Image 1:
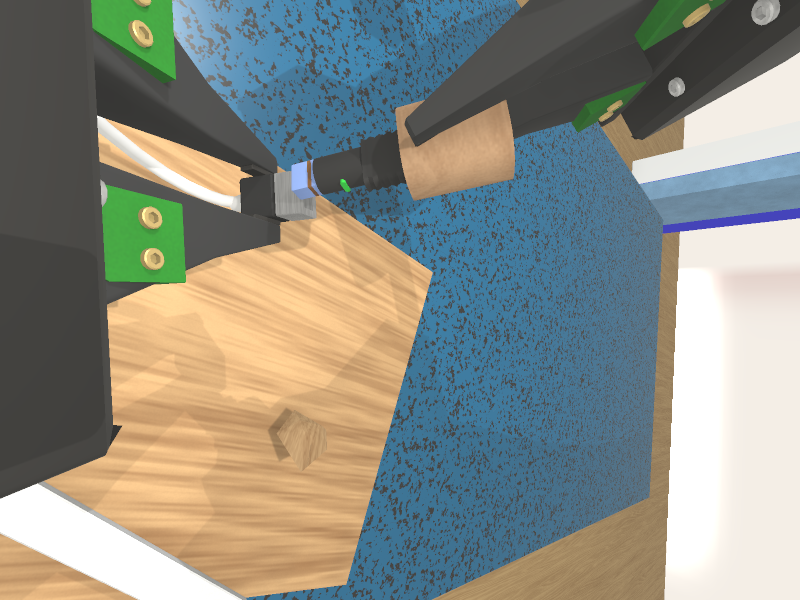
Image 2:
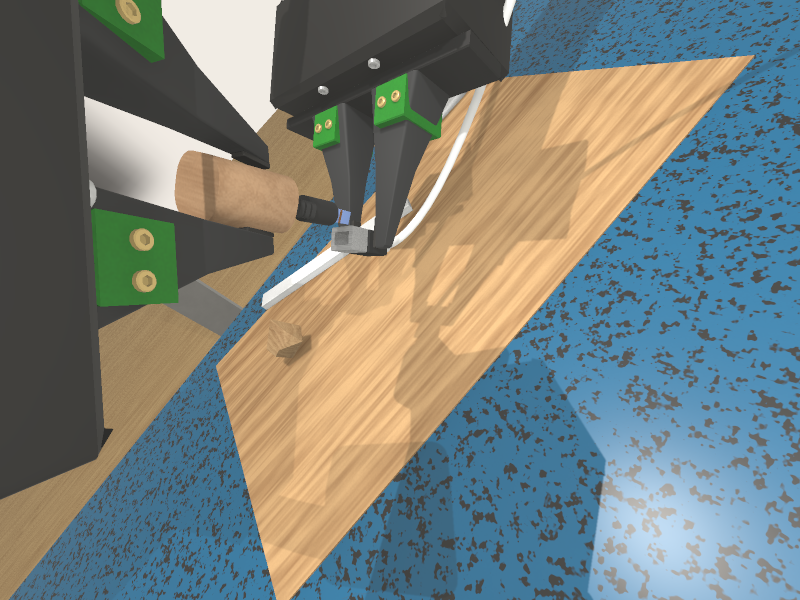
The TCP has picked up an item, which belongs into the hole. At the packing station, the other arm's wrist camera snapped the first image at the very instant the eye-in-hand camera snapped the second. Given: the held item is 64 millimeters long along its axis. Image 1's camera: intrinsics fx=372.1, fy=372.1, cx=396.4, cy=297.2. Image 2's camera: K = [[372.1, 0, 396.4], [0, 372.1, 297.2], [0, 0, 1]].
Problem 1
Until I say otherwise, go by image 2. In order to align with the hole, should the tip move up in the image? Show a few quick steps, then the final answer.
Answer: Tip at x=342, y=216, hole at x=341, y=238
Gap along the axis ≈ 1.2 mm
Pushed straight in, it lands at x=344, y=216
Its miss has a component of 21.7 px up in the image
Scale that way ≈ 2.27 px/mm
Offset = 21.7 / 2.27 = 9.6 mm
=> No

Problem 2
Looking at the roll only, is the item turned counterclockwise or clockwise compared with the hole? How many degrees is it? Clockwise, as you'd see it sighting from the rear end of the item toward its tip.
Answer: 16° clockwise

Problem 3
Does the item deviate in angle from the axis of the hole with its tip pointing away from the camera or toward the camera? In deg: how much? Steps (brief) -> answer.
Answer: If it were straight, the item would be seen about 51° from end-on
It's seen about 44° from end-on
Its rear end leans 51 - 44 = 7° toward the camera, so its tip points away from the camera
=> 7° away

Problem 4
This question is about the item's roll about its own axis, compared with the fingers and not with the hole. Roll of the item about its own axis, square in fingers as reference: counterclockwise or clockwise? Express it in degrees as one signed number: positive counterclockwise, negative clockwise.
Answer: -20

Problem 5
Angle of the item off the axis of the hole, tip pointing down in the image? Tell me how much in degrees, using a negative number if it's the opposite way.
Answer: -2

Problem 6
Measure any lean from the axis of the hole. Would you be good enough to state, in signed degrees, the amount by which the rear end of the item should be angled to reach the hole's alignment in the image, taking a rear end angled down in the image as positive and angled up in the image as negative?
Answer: -2°
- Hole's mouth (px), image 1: x=307, y=194
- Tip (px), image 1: x=295, y=182
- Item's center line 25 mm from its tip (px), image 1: x=371, y=164
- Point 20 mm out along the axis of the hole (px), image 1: x=363, y=187
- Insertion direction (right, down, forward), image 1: [-0.96, 0.04, 0.28]
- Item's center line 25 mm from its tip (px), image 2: x=298, y=207
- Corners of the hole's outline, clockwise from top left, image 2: x=334, y=232, x=348, y=230, x=348, y=244, x=334, y=245
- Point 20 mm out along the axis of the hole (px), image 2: x=303, y=231
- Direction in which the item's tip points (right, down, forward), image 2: [0.57, -0.04, 0.82]
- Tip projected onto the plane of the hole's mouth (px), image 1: x=292, y=183

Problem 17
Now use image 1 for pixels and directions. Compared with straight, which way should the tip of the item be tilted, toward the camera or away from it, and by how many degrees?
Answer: Away from the camera, 6°

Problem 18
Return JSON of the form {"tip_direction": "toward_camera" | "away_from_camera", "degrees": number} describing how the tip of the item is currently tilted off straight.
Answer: {"tip_direction": "toward_camera", "degrees": 6}
